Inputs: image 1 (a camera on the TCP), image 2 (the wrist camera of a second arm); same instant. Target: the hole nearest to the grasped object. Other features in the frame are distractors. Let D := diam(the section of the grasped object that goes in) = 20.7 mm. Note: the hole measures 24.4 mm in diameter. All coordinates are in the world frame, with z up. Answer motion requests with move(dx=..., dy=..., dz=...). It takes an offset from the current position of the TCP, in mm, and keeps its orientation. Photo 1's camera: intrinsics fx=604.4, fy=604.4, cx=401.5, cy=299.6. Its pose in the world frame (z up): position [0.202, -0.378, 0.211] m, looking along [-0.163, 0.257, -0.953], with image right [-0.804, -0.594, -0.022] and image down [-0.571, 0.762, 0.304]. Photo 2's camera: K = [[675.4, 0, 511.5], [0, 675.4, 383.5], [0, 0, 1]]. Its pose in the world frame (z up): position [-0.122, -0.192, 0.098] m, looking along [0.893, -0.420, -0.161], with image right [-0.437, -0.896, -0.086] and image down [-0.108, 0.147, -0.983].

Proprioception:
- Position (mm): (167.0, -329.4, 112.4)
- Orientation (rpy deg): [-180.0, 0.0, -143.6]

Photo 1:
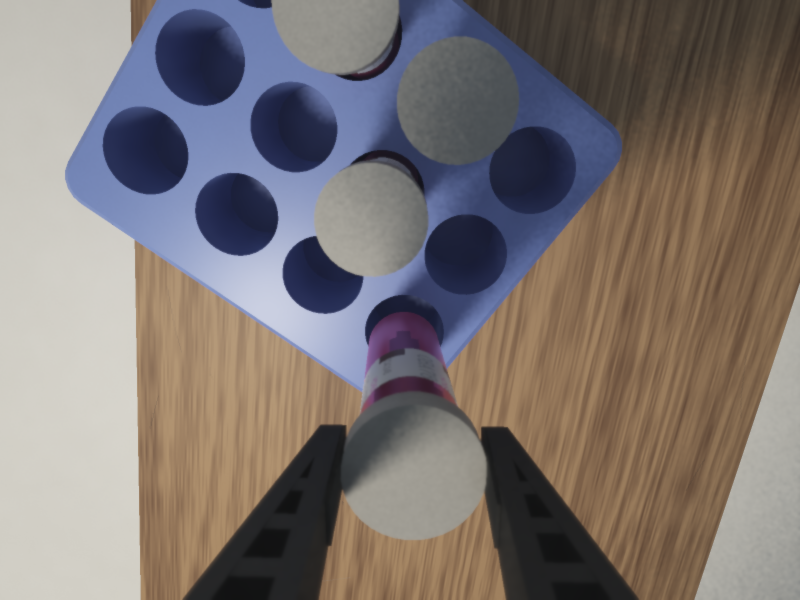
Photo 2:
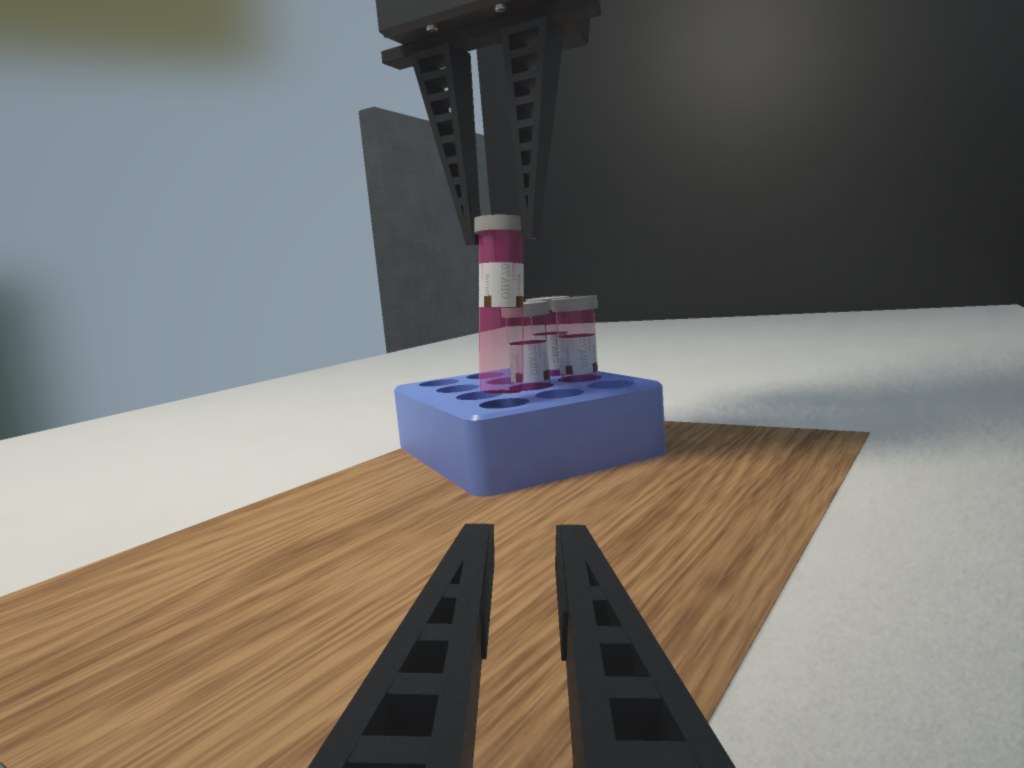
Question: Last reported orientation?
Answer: [-180.0, 0.0, -143.6]
